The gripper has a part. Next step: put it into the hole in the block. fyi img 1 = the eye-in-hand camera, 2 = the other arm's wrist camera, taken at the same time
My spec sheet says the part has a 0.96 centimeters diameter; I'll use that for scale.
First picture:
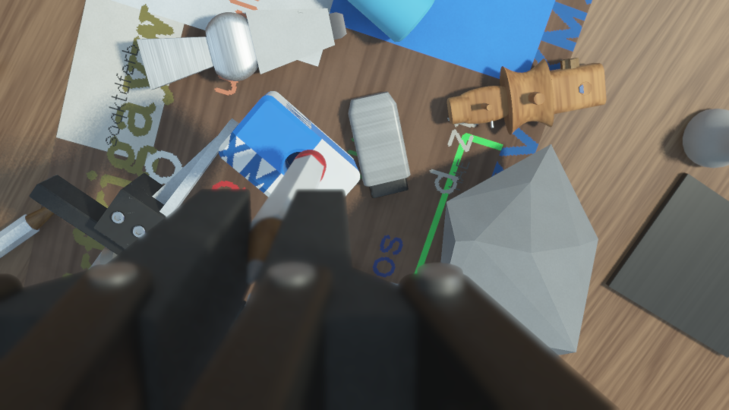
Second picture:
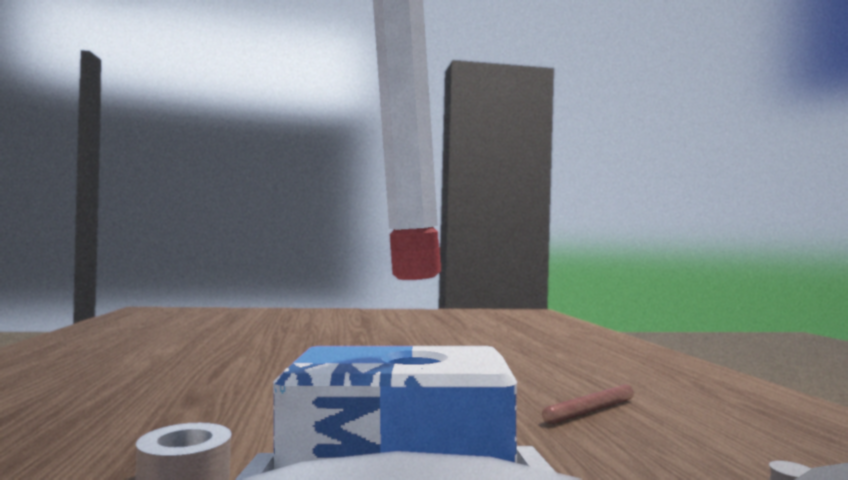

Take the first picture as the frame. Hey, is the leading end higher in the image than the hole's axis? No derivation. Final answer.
yes

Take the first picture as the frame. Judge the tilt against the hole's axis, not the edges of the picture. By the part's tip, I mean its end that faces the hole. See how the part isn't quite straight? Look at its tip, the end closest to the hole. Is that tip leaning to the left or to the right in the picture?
Right

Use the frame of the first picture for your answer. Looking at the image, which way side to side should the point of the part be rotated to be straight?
Left

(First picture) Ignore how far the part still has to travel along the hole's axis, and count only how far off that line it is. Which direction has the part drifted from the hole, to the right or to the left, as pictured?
It has drifted to the right.

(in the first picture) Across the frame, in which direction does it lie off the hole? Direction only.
right

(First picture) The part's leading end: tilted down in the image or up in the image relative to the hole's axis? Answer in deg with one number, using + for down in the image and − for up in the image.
-0.5
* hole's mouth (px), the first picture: (299, 168)
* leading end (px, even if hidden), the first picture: (310, 165)
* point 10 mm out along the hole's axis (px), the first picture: (299, 173)
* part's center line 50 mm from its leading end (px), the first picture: (290, 204)
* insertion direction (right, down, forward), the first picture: [-0.08, -0.22, 0.97]
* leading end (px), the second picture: (416, 277)
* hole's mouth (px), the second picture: (414, 357)
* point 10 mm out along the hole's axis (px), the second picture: (414, 303)
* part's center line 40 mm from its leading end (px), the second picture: (402, 69)
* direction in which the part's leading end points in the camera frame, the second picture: [0.07, 1.00, 0.07]
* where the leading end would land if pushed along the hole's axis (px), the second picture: (417, 351)
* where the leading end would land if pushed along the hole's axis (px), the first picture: (310, 157)
